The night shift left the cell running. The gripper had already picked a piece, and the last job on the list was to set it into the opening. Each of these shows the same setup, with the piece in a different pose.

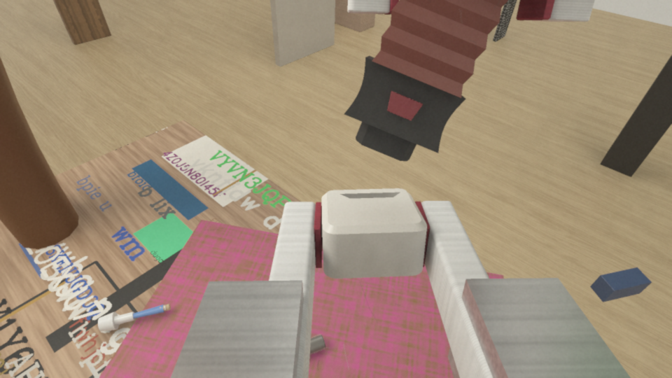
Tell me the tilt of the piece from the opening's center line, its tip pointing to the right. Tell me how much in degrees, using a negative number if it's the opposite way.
-21

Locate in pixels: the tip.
(381,151)

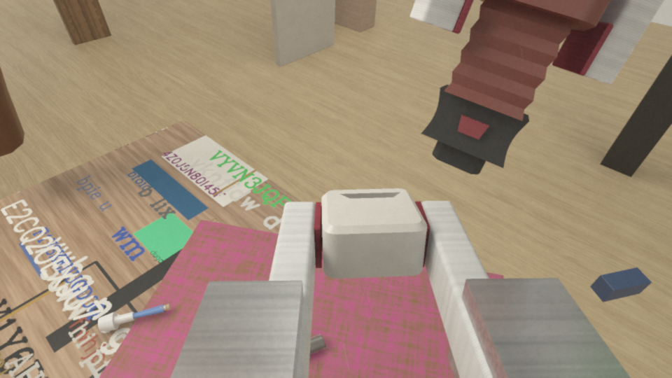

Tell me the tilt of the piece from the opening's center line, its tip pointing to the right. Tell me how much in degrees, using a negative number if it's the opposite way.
-17

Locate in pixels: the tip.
(454,165)

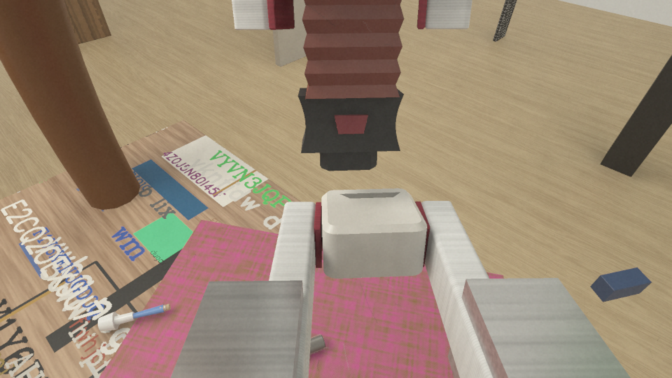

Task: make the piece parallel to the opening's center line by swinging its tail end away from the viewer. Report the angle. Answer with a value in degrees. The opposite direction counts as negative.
0

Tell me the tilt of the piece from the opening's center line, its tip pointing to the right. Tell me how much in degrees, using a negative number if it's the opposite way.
0

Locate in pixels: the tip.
(348,169)

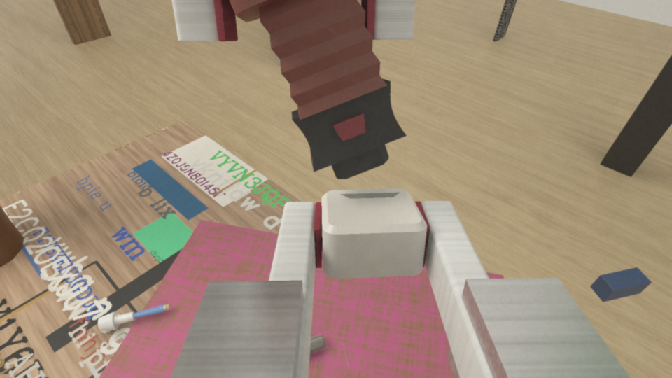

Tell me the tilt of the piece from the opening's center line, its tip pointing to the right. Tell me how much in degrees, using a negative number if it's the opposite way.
+19

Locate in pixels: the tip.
(364,170)

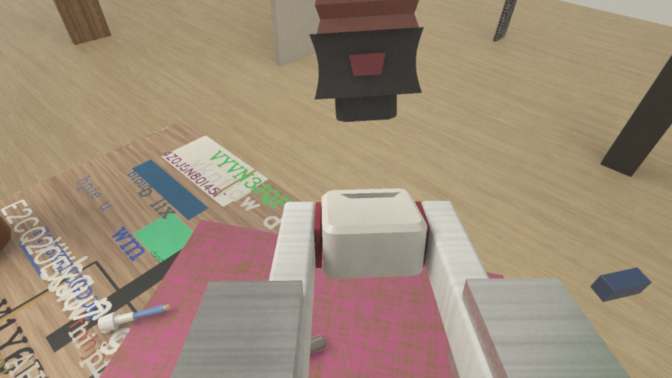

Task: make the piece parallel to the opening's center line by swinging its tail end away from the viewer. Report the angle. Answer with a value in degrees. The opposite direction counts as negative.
-1

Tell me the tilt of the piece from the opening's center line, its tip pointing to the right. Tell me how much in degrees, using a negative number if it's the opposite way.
+3

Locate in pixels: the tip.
(366,119)

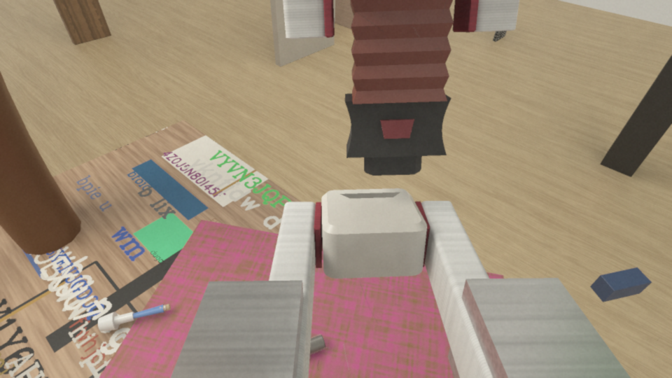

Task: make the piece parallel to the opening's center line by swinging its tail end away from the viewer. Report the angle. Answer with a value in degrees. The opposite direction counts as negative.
-1

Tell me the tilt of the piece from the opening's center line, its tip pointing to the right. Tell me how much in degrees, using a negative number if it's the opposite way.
+2

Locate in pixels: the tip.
(393,173)

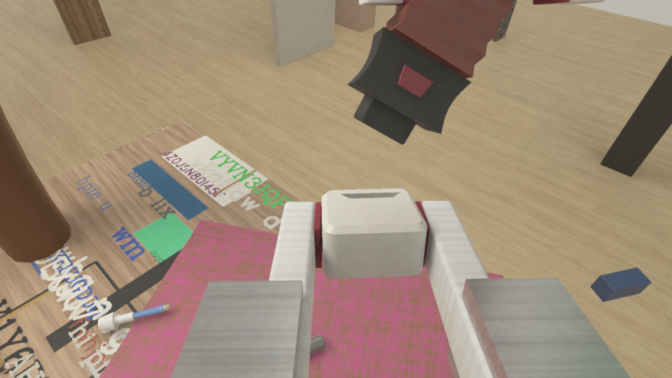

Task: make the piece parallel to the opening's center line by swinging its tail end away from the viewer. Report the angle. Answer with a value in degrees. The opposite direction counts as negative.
-16

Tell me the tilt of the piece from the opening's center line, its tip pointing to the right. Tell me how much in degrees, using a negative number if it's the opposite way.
-27

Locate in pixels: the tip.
(379,132)
